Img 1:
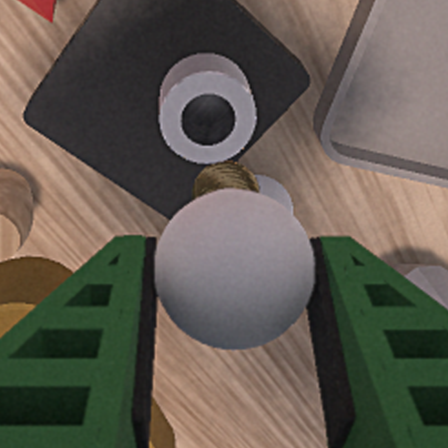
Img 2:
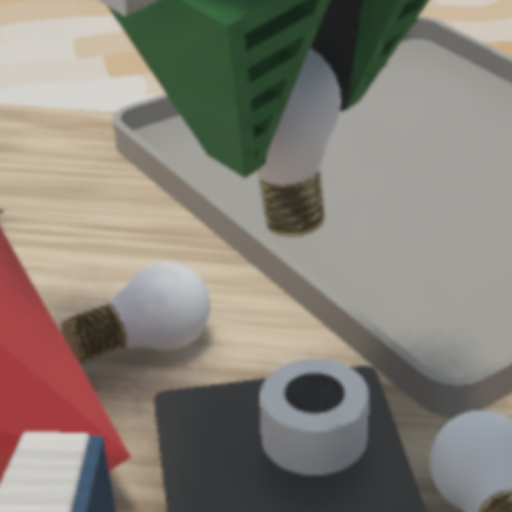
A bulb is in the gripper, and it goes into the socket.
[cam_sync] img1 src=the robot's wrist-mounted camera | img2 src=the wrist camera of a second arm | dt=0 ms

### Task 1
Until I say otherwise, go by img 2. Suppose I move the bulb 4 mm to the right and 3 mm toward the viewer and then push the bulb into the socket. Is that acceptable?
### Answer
No. Swing the bulb's rear end 6° to the right, pivoting on its leading end. Then make that move, and guide it straight in.
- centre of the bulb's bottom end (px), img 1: [225, 191]
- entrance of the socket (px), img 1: [208, 120]
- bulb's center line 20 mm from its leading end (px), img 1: [231, 248]
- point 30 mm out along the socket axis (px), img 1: [218, 183]
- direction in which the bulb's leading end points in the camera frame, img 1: [-0.01, -0.55, 0.84]
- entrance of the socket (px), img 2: [314, 392]
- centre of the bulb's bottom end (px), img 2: [295, 221]
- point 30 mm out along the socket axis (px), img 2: [314, 279]
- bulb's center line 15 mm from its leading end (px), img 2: [286, 153]
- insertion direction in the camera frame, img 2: [-0.01, 0.79, 0.61]
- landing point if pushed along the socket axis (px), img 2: [297, 382]
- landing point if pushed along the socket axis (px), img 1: [209, 100]

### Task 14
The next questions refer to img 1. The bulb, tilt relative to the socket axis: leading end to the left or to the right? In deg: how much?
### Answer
2° right

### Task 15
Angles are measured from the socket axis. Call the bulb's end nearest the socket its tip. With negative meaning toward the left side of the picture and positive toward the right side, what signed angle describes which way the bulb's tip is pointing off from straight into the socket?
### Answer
+2°
